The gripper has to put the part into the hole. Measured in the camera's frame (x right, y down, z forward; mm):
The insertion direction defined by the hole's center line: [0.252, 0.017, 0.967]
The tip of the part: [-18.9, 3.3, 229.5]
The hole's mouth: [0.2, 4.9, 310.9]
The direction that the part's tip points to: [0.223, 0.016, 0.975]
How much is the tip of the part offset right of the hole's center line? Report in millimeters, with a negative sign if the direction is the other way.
2.1
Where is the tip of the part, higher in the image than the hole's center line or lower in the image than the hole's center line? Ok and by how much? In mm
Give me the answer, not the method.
Higher, 0.1 mm
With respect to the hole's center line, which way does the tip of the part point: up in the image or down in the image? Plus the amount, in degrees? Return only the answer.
0°
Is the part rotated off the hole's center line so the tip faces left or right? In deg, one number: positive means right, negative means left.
-2
